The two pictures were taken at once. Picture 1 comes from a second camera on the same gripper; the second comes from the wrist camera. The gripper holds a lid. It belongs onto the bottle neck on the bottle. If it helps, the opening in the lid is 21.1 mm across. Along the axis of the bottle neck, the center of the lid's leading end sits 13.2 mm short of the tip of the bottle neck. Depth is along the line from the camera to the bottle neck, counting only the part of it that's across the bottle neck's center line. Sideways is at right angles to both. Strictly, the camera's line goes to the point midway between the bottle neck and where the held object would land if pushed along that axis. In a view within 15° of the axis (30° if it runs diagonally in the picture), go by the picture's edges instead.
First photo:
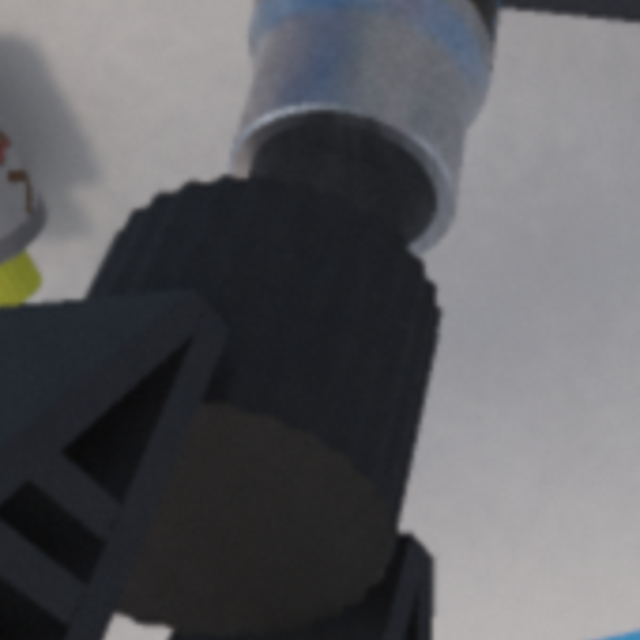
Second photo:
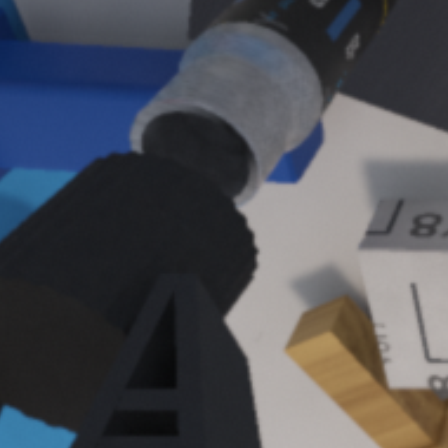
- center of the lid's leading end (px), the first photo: (281, 299)
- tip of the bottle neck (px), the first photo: (345, 192)
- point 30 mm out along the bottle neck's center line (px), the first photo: (295, 426)
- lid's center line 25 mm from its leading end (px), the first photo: (210, 504)
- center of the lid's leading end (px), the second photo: (168, 231)
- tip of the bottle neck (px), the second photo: (195, 159)
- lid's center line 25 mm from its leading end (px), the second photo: (61, 349)
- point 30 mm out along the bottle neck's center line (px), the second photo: (95, 280)
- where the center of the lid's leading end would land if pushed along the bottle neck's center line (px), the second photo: (206, 182)
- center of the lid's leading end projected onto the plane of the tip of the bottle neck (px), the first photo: (304, 205)
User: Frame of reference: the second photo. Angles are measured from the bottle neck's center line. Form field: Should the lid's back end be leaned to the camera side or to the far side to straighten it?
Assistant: The back end should be leaned 4° to the camera side.
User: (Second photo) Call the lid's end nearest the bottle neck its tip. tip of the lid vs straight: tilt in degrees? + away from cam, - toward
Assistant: -4°
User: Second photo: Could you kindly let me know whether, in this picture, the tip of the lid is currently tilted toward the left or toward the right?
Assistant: The tip is tilted toward the right.
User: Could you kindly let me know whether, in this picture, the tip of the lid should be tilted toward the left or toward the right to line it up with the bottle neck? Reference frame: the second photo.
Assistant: The tip should be tilted toward the left.
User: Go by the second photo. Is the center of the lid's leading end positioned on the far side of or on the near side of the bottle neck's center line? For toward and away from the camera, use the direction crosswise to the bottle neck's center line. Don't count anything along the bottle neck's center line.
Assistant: far side
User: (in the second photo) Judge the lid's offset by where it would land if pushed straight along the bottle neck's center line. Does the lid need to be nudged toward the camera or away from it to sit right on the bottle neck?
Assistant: Toward it
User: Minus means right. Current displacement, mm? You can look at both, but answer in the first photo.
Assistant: 3.1 mm
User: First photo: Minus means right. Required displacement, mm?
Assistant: -3.1 mm
